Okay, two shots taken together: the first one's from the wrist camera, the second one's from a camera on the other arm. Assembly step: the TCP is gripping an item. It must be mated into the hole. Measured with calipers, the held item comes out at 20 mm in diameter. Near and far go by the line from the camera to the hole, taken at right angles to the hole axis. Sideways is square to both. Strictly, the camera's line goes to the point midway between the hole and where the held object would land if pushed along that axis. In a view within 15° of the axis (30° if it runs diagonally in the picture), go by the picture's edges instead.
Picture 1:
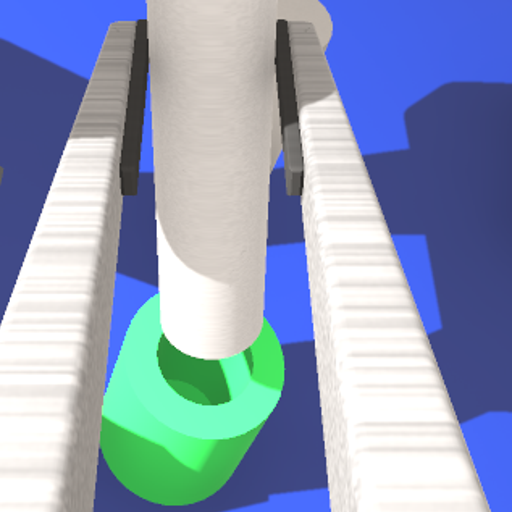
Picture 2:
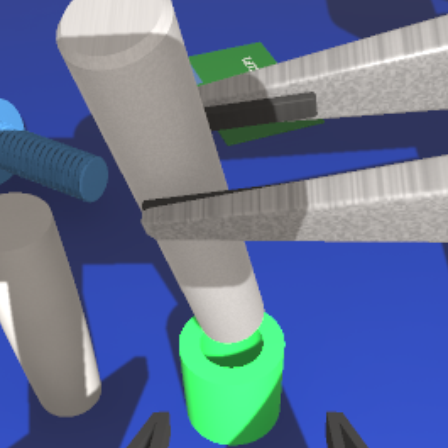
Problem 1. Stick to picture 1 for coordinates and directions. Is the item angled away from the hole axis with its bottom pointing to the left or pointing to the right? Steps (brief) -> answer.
Bottom at [211, 321]
50 mm back along its center line: [211, 122]
If it were straight, that would be at [283, 167]
The difference has a component of 85.2 px to the left
At about 6.11 px/mm, that's 85.2 / 6.11 = 13.9 mm
Its top leans asin(13.9 / 50) = 16° that way, so its bottom points to the right
So: right
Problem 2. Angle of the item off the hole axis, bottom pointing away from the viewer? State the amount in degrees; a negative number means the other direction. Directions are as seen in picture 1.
-5
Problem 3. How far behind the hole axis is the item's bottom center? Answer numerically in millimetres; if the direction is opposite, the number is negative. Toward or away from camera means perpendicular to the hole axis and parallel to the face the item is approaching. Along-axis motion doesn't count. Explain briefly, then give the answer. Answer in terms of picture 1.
Picture 1: bottom at [211, 321], hole at [205, 357]
Picture 2: bottom at [232, 315], hole at [231, 342]
Let g be the gap along the axis, d the offset away from picture 1's camera, and s the offset to the right in picture 1
s ≈ -1.9 mm
In picture 1 it looks 6.5 mm out along the axis: 0.5 g + 0.87 d + 0.01 s = 6.5
In picture 2 it looks 0.3 mm across the axis (right is positive): -0.91 d + 0.41 s = 0.3
Solving: g = 15.1 mm, d = -1.2 mm
So: -1.2
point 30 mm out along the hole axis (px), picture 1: [241, 281]
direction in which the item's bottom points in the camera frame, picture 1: [0.00, 0.83, 0.56]
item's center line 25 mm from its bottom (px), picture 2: [213, 269]
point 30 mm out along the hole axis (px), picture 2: [229, 274]
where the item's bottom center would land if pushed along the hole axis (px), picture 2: [232, 348]
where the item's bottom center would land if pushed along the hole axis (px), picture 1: [194, 357]
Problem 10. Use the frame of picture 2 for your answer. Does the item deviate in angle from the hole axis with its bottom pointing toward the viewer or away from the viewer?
away
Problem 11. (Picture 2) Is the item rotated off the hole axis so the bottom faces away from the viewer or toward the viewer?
away
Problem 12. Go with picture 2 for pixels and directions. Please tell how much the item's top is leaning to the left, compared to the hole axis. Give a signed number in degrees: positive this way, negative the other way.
11
